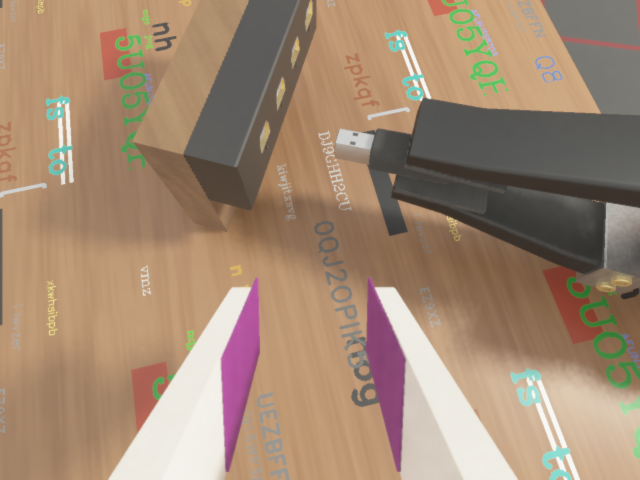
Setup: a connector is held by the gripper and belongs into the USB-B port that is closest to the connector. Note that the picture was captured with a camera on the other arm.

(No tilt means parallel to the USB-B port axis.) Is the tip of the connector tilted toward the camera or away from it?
away
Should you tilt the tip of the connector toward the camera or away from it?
toward
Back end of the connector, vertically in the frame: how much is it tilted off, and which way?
3°, up
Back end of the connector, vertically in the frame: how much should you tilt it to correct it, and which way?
3°, down
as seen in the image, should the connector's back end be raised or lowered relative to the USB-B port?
it should be lowered.
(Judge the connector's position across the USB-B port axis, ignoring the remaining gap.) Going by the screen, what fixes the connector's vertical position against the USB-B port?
Bring it lower
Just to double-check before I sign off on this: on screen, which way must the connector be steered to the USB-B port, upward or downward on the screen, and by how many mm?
Downward, 3.6 mm
